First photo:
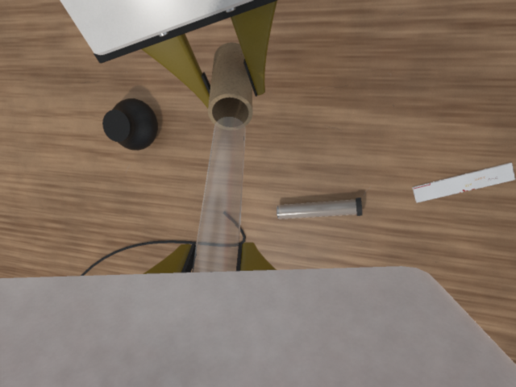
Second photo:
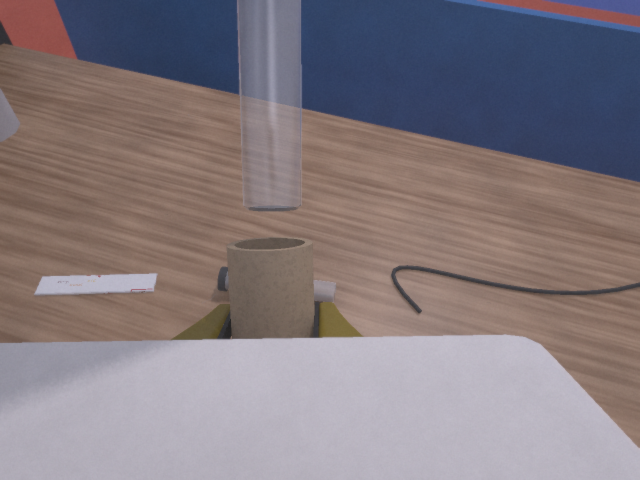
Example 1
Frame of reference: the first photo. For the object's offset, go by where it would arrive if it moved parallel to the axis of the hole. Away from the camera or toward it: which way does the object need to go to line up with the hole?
toward
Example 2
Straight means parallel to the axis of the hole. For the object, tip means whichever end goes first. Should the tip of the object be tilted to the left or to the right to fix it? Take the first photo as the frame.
The tip should be tilted to the left.
